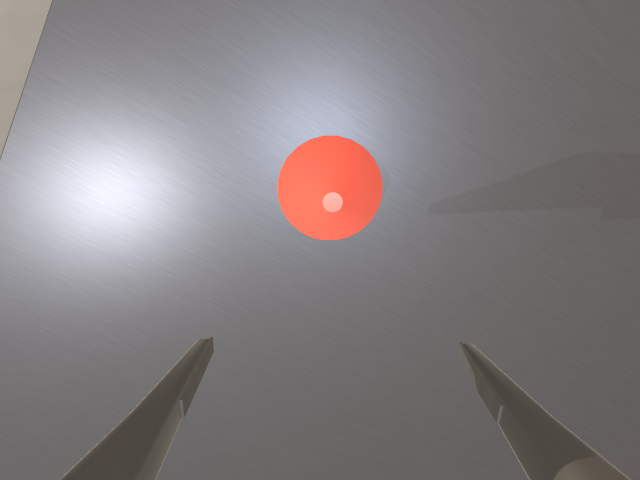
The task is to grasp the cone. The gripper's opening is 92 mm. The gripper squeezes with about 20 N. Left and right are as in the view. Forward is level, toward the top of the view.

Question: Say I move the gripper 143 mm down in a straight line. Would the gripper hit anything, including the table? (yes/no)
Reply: yes
